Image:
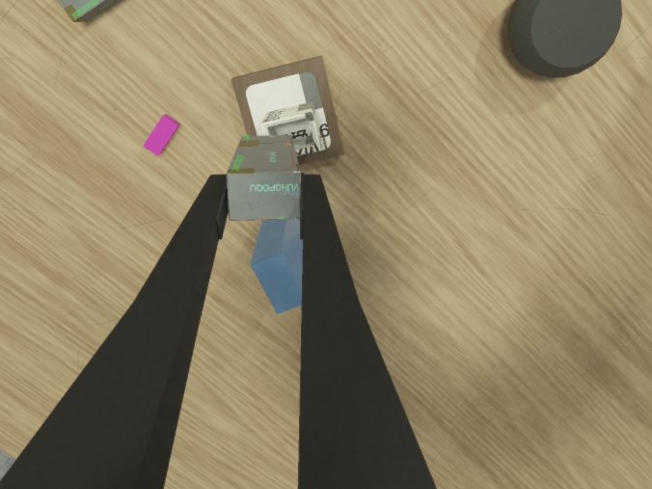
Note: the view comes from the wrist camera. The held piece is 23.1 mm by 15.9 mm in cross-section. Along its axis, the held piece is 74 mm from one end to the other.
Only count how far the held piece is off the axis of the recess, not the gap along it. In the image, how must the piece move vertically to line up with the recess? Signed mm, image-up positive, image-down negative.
-4 mm
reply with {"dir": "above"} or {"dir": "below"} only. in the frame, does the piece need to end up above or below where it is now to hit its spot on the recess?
{"dir": "below"}
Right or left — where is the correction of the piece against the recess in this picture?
Right
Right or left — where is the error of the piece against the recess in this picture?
Left
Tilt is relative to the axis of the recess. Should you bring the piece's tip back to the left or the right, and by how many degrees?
The right, 5°
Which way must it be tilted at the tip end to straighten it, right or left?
right
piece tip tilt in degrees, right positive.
-5
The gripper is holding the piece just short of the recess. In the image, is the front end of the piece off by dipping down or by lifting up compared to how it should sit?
down
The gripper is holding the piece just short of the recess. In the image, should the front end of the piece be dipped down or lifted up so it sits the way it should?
up
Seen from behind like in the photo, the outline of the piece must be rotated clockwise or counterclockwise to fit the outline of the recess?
counterclockwise
